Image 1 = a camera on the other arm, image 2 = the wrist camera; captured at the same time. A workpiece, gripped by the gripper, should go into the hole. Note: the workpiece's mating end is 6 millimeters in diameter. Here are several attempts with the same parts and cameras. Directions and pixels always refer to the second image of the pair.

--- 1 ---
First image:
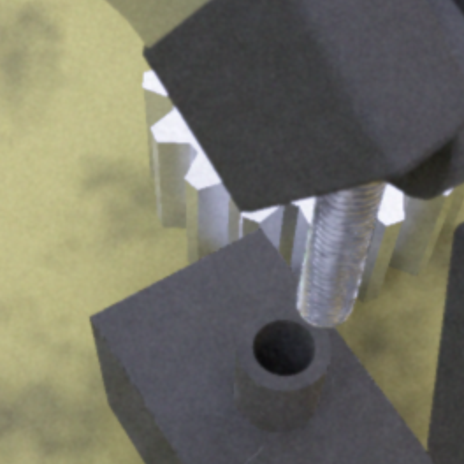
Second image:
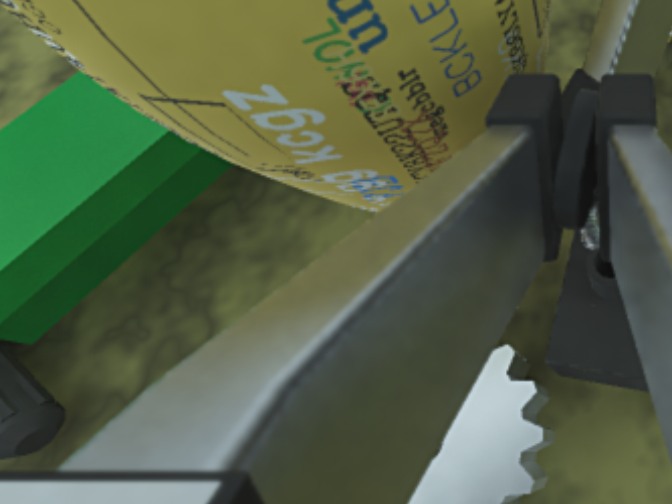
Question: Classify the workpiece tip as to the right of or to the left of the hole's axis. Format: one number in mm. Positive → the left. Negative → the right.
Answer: 2.2

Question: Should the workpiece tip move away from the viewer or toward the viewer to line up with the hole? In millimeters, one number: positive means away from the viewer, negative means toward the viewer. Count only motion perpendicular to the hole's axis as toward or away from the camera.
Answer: -2.7

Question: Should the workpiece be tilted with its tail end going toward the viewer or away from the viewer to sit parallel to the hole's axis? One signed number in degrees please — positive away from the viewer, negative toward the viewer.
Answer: 0.0

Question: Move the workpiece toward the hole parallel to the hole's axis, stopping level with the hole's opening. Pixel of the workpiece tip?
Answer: [599, 252]

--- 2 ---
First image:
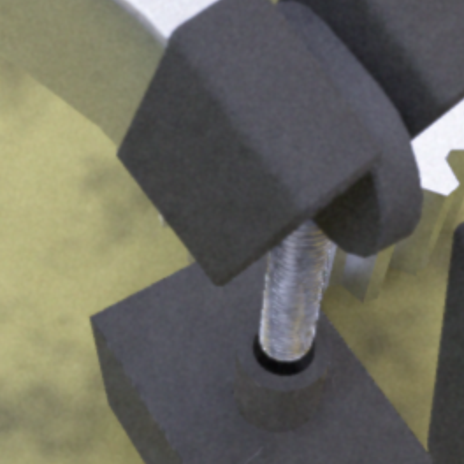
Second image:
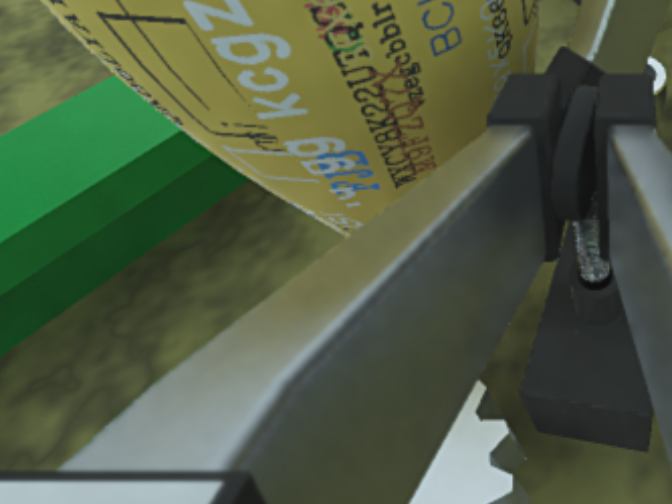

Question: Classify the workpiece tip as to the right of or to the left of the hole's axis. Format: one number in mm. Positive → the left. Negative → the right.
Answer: 0.0

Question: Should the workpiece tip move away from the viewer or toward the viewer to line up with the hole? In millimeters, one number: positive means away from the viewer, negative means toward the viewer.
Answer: 0.0

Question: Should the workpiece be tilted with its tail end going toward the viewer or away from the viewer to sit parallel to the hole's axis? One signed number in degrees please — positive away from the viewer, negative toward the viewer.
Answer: 0.0

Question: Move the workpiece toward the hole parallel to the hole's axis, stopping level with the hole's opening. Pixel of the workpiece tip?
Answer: [595, 274]
